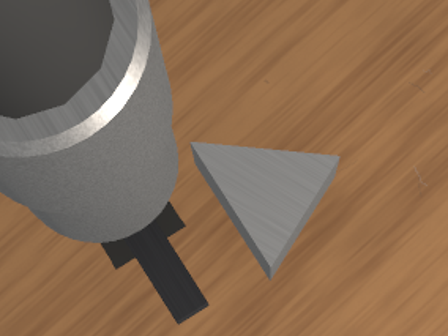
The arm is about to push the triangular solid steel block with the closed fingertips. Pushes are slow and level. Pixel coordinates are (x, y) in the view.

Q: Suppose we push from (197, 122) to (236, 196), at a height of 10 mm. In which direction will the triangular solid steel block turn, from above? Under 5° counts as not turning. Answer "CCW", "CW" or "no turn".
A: CCW
